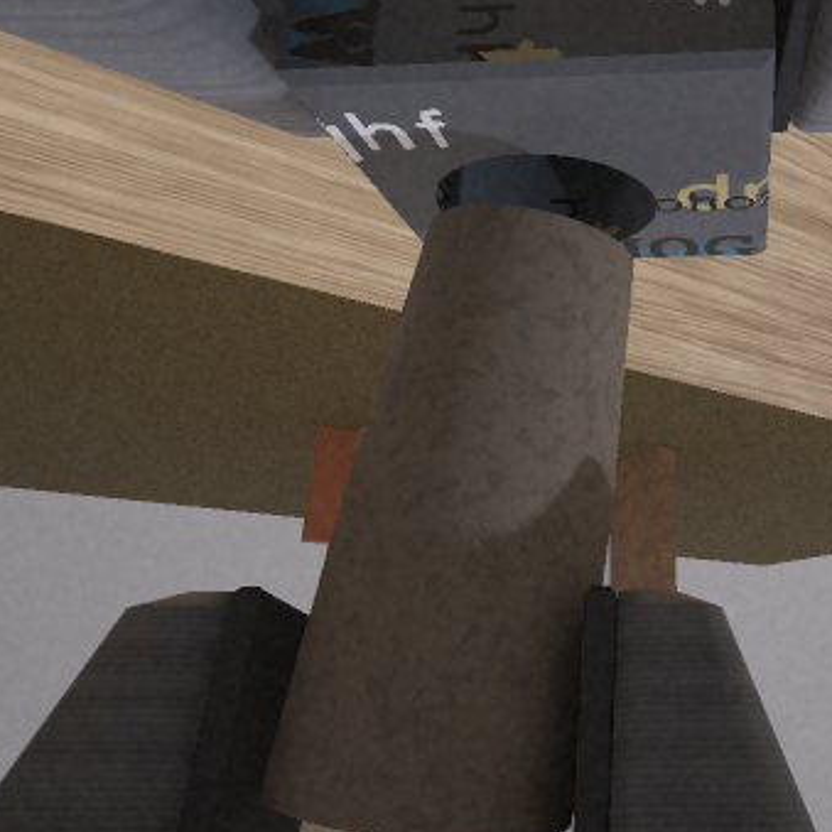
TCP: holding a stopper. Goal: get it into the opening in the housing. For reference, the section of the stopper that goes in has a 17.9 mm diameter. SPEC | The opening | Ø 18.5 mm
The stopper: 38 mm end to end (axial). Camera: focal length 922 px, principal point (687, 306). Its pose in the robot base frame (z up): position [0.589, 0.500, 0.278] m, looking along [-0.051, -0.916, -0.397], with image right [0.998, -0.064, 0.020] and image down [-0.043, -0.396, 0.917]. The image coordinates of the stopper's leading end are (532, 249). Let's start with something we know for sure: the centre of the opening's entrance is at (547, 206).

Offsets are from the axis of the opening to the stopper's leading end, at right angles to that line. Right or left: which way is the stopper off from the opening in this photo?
It's off to the left.

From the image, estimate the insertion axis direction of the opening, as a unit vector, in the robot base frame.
[0.02, 0.08, -1.00]

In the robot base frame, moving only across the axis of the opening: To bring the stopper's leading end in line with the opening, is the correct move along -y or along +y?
-y

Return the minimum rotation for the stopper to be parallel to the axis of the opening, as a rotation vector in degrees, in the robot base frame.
[1, 8, 1]

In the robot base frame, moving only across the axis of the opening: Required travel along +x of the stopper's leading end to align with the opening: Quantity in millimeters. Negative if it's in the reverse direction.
-0.5

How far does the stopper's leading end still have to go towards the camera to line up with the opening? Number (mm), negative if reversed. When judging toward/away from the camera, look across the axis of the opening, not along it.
-6.6

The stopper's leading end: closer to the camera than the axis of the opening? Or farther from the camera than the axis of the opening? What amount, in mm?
closer, 6.6 mm

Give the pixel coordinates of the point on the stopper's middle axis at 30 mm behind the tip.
(447, 673)

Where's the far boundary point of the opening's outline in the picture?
(545, 247)

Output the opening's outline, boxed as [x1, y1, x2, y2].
[435, 154, 657, 248]

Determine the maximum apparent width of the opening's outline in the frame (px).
222 px

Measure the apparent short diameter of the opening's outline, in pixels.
93 px

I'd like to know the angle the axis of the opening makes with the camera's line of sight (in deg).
65.1°

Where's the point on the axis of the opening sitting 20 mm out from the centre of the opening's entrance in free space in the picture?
(536, 441)

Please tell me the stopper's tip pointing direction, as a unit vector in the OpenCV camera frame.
[0.13, -0.94, 0.33]

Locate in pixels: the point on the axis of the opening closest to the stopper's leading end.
(544, 280)

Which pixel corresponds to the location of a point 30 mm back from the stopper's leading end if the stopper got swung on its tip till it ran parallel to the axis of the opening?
(510, 677)
